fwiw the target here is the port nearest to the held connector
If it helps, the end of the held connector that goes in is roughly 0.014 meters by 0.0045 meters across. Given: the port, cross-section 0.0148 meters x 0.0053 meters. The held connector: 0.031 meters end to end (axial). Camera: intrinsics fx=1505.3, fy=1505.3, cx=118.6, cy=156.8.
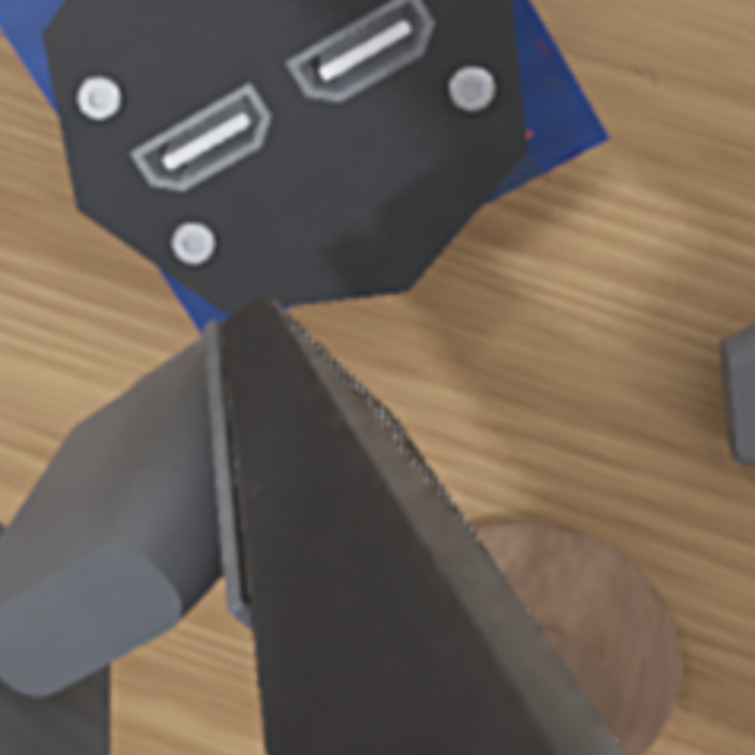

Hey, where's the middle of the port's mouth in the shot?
(205, 143)
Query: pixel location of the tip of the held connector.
(215, 359)
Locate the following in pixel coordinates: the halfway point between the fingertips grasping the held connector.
(154, 475)
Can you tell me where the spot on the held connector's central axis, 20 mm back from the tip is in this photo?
(133, 512)
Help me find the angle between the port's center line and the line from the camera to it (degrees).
17.2
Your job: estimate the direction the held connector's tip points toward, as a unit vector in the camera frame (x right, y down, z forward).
[0.33, -0.39, 0.86]
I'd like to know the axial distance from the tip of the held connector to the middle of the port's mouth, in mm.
63.4
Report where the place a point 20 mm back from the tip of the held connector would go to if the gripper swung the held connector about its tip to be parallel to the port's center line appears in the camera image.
(193, 489)
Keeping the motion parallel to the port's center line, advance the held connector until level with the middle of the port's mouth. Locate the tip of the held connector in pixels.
(255, 132)
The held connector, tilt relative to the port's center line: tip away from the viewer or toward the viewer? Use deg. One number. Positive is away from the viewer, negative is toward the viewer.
-8.9
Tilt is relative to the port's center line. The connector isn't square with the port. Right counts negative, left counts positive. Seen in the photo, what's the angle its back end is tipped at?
10.0°
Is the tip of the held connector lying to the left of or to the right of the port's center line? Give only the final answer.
right
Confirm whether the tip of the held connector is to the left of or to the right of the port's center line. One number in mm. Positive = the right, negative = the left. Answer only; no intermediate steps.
5.4
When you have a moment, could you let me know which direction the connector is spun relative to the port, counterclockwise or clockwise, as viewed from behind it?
Counterclockwise
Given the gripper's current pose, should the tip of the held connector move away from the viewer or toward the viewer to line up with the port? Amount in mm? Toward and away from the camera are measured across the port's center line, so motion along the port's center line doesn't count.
2.7 mm away
